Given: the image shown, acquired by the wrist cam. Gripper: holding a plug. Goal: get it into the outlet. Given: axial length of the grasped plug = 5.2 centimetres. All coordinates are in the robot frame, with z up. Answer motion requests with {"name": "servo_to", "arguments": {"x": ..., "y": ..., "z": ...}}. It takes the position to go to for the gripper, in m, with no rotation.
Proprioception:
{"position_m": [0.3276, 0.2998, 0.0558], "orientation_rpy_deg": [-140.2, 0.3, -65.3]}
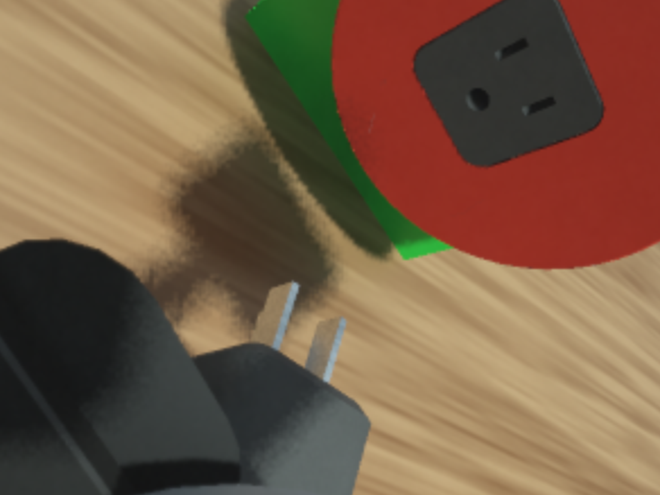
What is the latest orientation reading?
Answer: [-140.2, 0.3, -65.3]

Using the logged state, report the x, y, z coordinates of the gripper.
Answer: [0.3276, 0.2998, 0.0558]

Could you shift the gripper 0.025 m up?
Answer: {"name": "servo_to", "arguments": {"x": 0.3276, "y": 0.2998, "z": 0.0808}}
